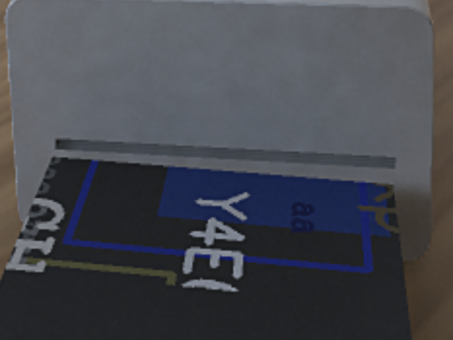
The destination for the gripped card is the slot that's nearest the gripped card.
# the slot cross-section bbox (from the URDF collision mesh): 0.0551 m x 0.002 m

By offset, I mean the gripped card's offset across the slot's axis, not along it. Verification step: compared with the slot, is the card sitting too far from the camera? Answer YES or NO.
YES

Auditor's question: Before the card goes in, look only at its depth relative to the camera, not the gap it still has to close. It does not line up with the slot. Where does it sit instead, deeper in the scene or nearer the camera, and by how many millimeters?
Deeper in the scene, 1.3 mm

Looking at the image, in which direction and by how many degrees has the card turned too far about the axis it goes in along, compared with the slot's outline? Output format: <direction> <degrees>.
clockwise 2

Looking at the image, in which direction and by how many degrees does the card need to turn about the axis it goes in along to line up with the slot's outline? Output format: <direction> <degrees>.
counterclockwise 2

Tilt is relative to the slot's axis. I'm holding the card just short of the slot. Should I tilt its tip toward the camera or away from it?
Away from the camera.

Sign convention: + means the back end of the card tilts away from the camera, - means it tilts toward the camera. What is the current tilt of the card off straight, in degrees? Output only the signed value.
+2
